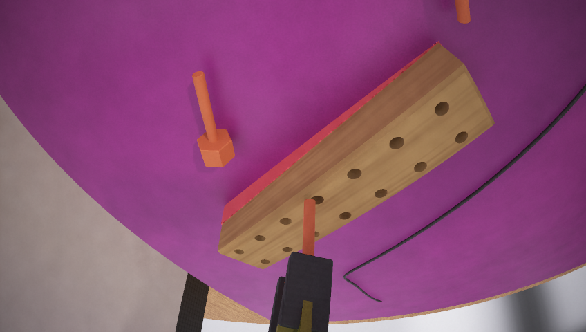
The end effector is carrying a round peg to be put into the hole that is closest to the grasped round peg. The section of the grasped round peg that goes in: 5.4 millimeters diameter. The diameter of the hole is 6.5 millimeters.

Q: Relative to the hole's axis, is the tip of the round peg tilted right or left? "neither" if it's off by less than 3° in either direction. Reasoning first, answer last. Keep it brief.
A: Tip at [309, 200]
20 mm back along its center line: [308, 242]
If it were straight, that would be at [311, 237]
The difference has a component of 3.8 px left
At about 2.31 px/mm, that's 3.8 / 2.31 = 1.6 mm
Its rear end leans asin(1.6 / 20) = 5° that way, so its tip points right
Answer: right
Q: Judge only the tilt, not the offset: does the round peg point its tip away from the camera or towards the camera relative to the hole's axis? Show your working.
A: If it were straight, the round peg would be seen about 51° from end-on
It's seen about 67° from end-on
Its rear end leans 67 - 51 = 16° away from the camera, so its tip points towards the camera
Answer: towards
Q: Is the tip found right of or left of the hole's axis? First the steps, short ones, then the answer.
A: Tip at [309, 200], hole at [317, 200]
Gap along the axis ≈ 1.0 mm
Pushed straight in, it lands at [309, 199]
Its miss has a component of 7.3 px left
Scale that way ≈ 2.11 px/mm
Offset = 7.3 / 2.11 = 3.5 mm
Answer: left
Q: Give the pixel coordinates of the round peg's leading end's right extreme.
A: [315, 200]
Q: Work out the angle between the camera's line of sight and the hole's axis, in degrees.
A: 51°
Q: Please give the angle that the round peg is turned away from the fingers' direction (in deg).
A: 18°
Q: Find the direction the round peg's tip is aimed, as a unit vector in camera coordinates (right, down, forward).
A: [0.05, -0.86, 0.51]
